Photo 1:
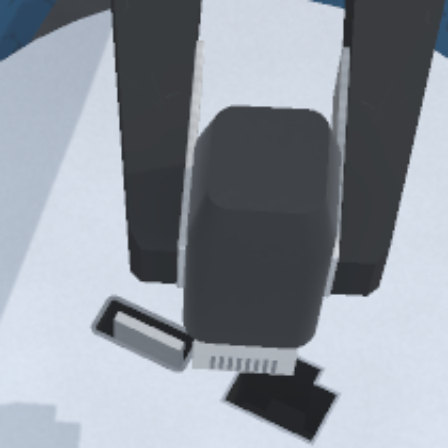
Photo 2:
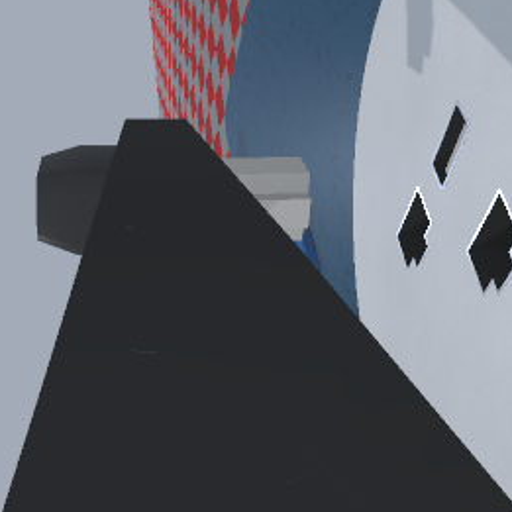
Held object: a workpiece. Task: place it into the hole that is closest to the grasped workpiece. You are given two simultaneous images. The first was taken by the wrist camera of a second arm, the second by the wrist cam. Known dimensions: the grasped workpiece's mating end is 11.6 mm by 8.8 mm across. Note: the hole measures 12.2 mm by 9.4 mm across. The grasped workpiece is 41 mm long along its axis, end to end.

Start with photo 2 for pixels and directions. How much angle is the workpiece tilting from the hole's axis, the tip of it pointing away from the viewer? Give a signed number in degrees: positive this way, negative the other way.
0
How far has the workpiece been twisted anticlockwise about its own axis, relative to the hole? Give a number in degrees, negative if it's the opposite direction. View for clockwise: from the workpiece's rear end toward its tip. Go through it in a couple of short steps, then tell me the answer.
Across its tip, its midline runs from [298, 230] to [306, 164]
Matched to the hole, that would run from [295, 221] to [309, 173]
So it's rolled about 23° anticlockwise
Answer: 23
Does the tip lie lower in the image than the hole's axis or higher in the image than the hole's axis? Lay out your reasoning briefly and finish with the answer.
Tip at [302, 198], hole at [413, 229]
Gap along the axis ≈ 19.2 mm
Pushed straight in, it lands at [413, 193]
Its miss has a component of 36.2 px toward the top of the picture
Scale that way ≈ 6.03 px/mm
Offset = 36.2 / 6.03 = 6.0 mm
Answer: higher
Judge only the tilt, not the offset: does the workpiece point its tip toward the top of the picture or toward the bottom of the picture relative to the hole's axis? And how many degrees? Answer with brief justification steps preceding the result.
Tip at [302, 198]
30 mm back along its center line: [112, 199]
If it were straight, that would be at [112, 199]
The difference has a component of 0.0 px toward the top of the picture
At about 6.41 px/mm, that's 0.0 / 6.41 = 0.0 mm
Its rear end leans asin(0.0 / 30) = 0° that way
Answer: 0 deg
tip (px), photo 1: [244, 346]
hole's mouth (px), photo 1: [280, 397]
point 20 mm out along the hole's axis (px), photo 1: [293, 328]
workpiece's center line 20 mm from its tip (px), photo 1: [254, 265]
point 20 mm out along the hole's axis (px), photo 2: [297, 236]
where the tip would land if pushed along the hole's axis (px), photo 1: [235, 412]
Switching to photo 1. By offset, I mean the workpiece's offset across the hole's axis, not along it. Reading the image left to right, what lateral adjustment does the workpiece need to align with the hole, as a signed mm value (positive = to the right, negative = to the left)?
+5.3 mm
